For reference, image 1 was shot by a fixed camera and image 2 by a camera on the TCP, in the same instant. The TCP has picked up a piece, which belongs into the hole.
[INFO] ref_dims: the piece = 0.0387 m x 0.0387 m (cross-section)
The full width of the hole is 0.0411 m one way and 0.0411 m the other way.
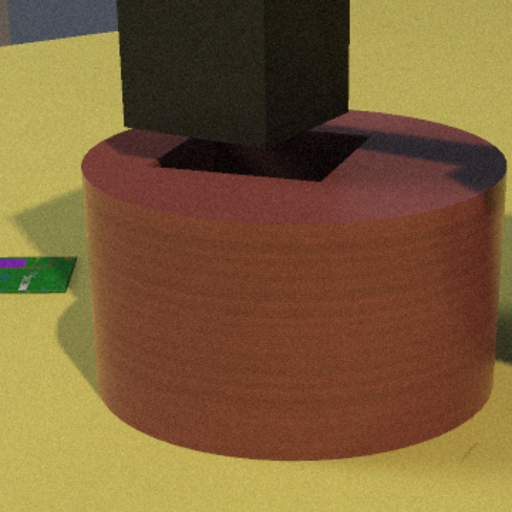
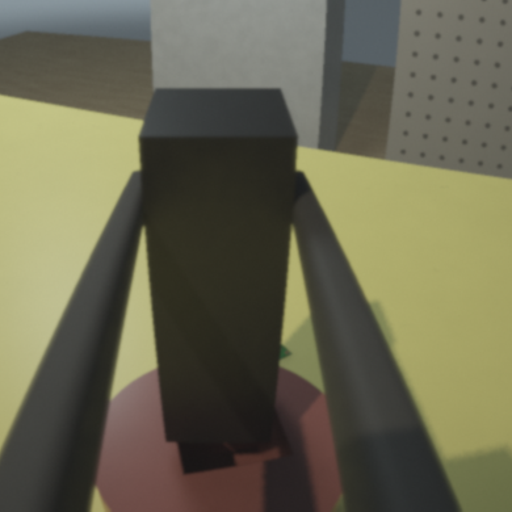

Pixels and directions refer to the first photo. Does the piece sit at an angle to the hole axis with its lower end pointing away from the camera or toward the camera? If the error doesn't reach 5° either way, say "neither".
neither
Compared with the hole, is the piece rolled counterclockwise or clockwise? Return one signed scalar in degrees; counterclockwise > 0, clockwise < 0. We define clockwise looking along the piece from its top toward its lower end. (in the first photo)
-12
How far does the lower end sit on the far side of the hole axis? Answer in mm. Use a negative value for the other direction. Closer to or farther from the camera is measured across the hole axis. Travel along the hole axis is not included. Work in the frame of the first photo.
-0.5
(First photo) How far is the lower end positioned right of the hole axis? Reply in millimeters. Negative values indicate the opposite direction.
-5.8
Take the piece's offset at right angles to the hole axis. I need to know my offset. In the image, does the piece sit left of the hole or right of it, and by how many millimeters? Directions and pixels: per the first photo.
Left of it, 5.8 mm
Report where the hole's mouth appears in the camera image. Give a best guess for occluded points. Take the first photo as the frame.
[263, 150]
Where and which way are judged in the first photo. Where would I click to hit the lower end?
[238, 119]
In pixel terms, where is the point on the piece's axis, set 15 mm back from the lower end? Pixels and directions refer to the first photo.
[236, 54]
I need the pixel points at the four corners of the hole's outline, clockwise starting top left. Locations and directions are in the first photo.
[150, 165], [213, 123], [368, 136], [319, 181]
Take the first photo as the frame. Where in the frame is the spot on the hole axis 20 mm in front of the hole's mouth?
[261, 65]
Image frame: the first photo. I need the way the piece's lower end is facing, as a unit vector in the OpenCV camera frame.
[0.00, 0.87, 0.49]
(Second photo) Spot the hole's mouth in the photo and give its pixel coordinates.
[226, 424]
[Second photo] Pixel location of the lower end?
[218, 404]
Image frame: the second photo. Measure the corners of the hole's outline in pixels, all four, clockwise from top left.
[168, 394], [263, 379], [292, 453], [184, 473]
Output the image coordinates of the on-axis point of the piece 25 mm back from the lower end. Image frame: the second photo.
[218, 363]
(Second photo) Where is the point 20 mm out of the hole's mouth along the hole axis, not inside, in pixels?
[227, 393]
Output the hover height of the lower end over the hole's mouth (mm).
7.6 mm
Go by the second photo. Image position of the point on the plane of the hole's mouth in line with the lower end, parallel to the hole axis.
[218, 415]
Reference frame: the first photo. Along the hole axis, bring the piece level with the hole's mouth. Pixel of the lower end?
[239, 151]
